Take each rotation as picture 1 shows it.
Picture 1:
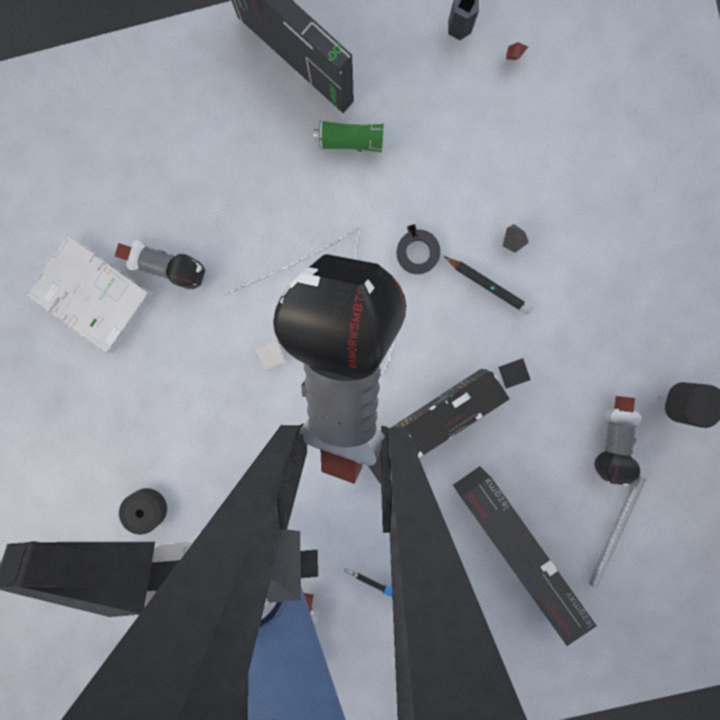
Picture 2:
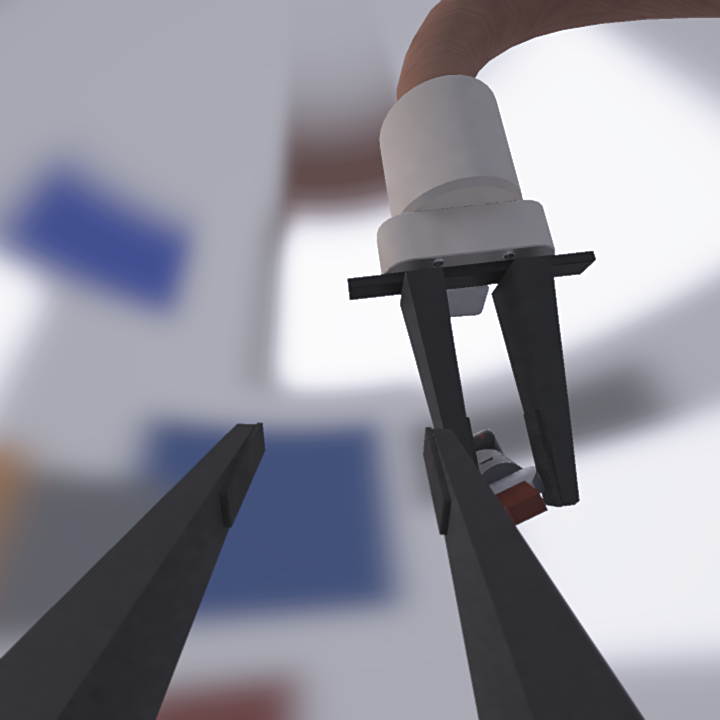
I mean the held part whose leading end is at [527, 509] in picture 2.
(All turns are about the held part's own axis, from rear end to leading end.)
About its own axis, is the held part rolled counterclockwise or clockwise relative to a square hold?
clockwise
